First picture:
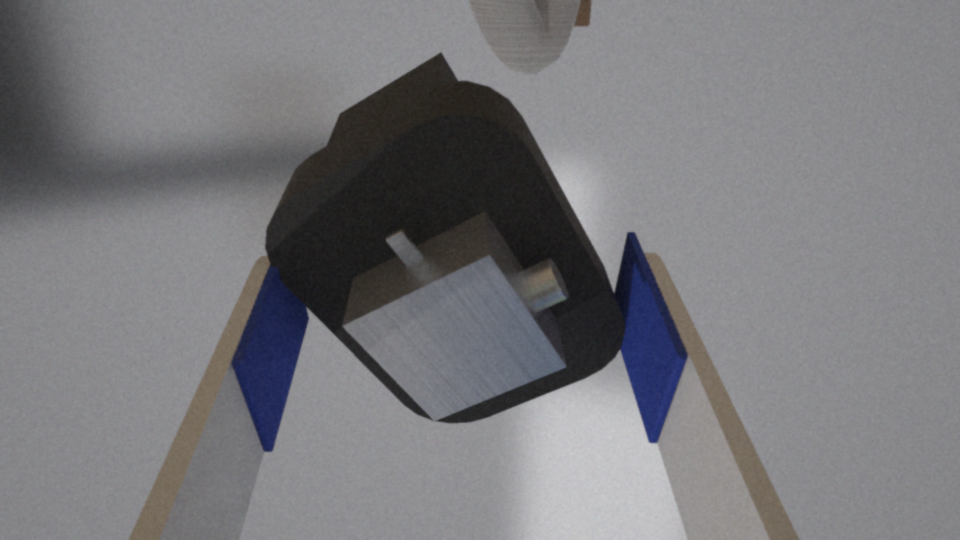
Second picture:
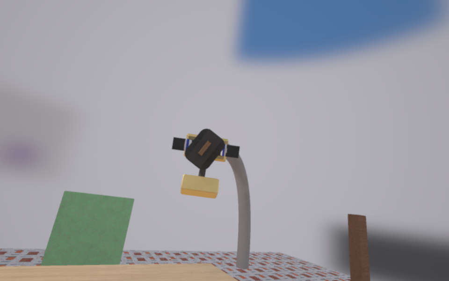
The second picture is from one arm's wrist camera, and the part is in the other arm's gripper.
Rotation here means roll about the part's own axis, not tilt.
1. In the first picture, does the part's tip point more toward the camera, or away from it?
Away
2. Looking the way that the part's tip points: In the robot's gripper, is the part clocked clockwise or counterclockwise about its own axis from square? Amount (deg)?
Counterclockwise, 30°
